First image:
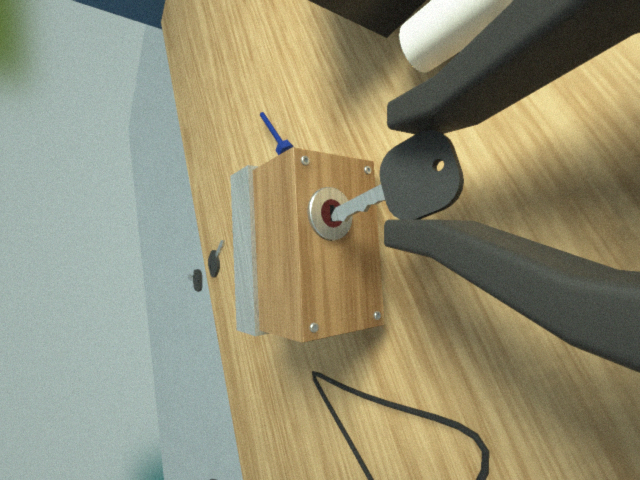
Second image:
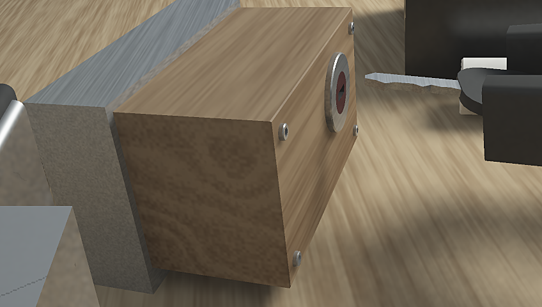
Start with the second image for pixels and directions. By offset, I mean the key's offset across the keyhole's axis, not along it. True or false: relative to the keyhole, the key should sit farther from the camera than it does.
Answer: True
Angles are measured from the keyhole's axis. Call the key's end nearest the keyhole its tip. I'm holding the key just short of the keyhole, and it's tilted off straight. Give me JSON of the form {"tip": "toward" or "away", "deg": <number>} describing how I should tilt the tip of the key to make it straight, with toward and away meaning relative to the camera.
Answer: {"tip": "away", "deg": 16}
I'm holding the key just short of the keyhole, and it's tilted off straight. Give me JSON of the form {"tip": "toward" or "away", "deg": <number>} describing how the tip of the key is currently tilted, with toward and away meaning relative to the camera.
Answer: {"tip": "toward", "deg": 16}
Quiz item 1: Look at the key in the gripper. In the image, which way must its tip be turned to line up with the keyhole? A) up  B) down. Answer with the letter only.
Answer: B
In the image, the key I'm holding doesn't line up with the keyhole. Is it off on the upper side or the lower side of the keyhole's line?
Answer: upper
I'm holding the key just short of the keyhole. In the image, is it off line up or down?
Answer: up
